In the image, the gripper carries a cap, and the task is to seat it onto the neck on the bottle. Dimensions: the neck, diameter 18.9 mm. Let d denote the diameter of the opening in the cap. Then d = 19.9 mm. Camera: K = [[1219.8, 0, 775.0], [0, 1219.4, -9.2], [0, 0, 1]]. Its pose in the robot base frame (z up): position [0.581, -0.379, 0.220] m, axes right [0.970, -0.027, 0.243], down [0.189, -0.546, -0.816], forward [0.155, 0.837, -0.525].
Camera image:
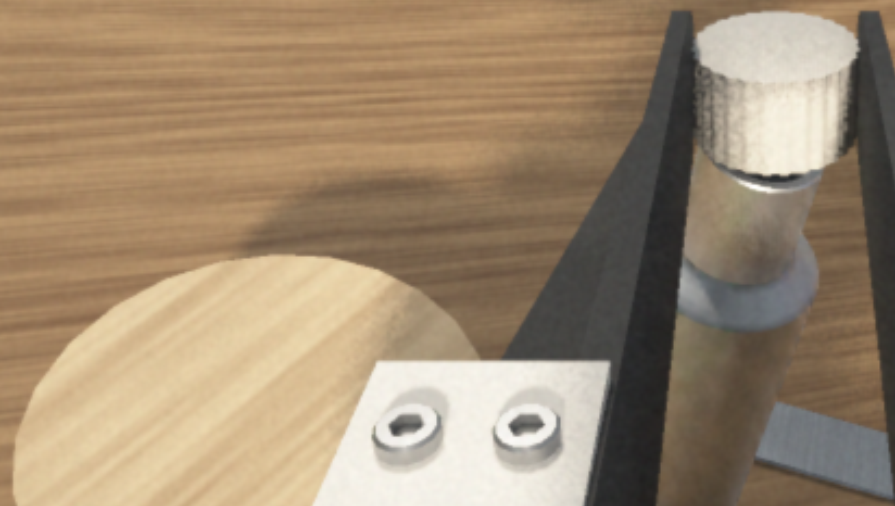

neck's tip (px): [764, 146]
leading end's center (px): [775, 132]
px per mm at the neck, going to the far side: 4.2
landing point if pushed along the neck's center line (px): [765, 162]
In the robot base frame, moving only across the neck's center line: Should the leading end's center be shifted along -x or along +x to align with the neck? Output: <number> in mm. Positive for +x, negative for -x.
-0.1
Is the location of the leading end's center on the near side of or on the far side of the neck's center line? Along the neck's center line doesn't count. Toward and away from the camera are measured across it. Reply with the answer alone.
near side
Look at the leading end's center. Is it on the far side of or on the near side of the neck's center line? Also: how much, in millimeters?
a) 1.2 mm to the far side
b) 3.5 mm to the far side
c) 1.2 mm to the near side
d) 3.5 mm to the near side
d
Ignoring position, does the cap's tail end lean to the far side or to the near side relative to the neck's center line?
far side
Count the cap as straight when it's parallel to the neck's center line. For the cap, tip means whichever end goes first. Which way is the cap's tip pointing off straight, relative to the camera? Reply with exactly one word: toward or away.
toward
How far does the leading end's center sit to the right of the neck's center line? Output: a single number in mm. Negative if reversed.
+0.8
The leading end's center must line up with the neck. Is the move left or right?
left
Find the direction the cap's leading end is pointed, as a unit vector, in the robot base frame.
[0.23, -0.18, -0.96]
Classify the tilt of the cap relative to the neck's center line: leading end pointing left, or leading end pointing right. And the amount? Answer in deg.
16° right
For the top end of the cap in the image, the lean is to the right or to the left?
left
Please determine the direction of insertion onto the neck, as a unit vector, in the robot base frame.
[0.00, 0.00, -1.00]
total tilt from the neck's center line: 17°
